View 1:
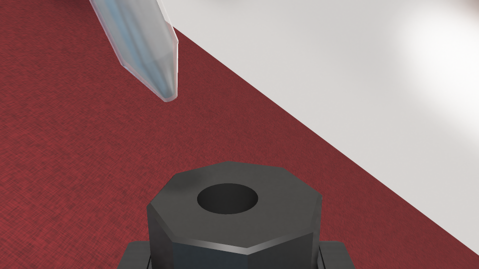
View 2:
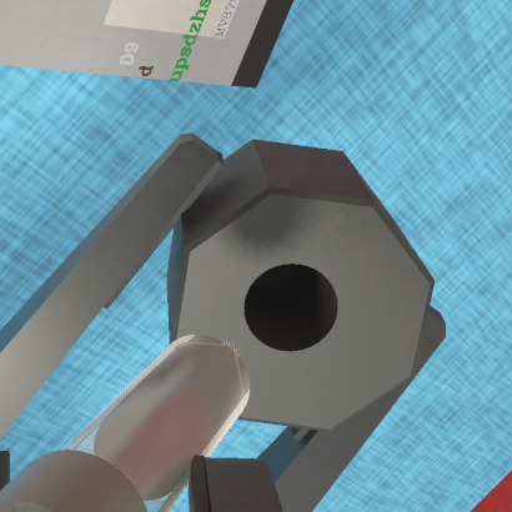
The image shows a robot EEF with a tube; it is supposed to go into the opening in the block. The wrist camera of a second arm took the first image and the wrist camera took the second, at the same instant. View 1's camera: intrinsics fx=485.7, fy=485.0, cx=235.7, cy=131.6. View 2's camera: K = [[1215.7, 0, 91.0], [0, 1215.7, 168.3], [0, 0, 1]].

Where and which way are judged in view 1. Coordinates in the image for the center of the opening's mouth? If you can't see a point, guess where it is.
[227, 197]

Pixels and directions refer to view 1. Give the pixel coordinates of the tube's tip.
[170, 98]

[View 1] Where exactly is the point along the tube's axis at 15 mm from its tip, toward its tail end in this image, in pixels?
[140, 31]

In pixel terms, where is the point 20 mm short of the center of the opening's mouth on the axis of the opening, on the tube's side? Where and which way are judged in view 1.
[226, 117]

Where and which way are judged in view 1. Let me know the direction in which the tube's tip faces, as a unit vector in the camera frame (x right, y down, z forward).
[0.31, 0.81, 0.50]

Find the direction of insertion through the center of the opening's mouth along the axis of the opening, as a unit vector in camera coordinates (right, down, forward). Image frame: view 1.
[0.01, 0.92, 0.38]

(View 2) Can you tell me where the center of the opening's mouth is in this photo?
[290, 307]

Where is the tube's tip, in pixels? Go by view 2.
[226, 353]

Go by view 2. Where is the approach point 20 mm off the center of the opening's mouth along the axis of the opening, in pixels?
[307, 361]

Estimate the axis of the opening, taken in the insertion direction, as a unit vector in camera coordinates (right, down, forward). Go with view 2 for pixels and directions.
[0.04, -0.25, 0.97]

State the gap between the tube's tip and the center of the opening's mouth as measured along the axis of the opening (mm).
25.7

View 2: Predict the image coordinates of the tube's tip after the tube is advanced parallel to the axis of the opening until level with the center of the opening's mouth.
[216, 285]

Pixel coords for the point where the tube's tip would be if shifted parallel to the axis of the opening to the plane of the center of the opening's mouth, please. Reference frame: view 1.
[177, 206]

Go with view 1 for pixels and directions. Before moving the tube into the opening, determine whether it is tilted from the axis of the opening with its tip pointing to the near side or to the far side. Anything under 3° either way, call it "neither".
Far side

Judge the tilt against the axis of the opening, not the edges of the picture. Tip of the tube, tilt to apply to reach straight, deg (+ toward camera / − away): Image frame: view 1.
8°

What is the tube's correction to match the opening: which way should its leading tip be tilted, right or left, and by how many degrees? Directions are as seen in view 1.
Left, 19 degrees

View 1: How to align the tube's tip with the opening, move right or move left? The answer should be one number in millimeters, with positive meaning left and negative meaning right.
-11.5

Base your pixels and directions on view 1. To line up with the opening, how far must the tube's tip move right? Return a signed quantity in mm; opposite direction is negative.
11.5

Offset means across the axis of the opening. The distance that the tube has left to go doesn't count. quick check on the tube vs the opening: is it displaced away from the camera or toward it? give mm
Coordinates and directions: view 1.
toward the camera, 2.9 mm

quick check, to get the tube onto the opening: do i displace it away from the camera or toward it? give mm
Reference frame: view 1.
away from the camera, 2.9 mm

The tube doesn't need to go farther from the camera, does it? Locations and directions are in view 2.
Yes, it does.

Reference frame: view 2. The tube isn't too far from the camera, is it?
No, it isn't.
